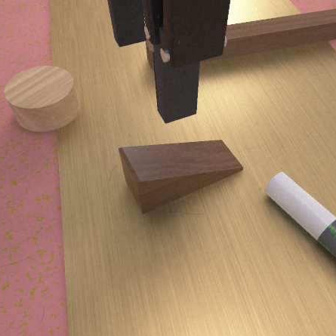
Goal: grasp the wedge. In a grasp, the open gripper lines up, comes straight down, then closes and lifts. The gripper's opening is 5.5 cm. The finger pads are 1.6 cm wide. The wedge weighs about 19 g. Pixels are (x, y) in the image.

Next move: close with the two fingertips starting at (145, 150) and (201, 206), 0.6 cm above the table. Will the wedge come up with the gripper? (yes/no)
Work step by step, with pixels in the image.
Way in: clear.
The fingers overlap it by 2.0 cm from their tips.
Width at the pads: 3.0 cm
Once gripped, the pads press on it about 5° from head-on.
Weight: about 19 g
Center of mass: (171, 170), 0.0 cm horizontally from the middle of where it's gripped
The pads can hold that.
Answer: yes
